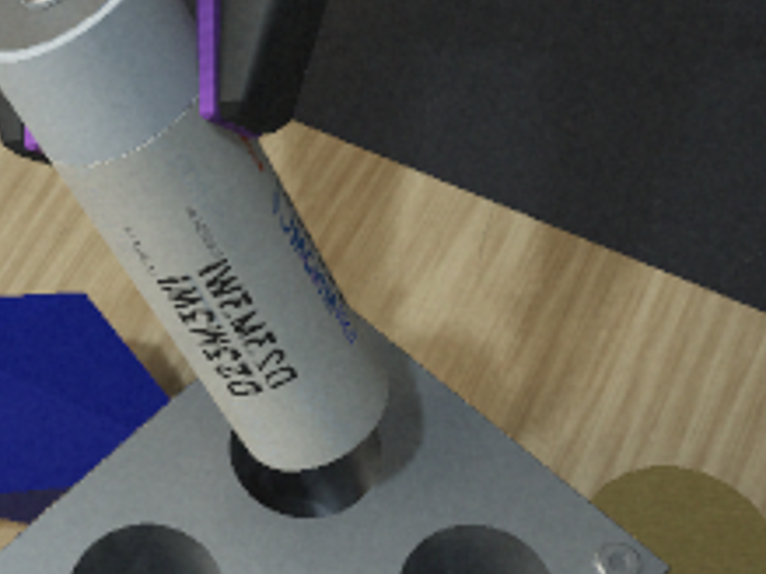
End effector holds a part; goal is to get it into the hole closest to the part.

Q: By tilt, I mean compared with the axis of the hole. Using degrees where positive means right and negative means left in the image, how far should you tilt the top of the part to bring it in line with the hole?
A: 29°
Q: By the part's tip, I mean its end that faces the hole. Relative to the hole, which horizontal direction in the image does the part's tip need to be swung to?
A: Left
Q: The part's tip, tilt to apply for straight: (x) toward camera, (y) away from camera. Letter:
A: y
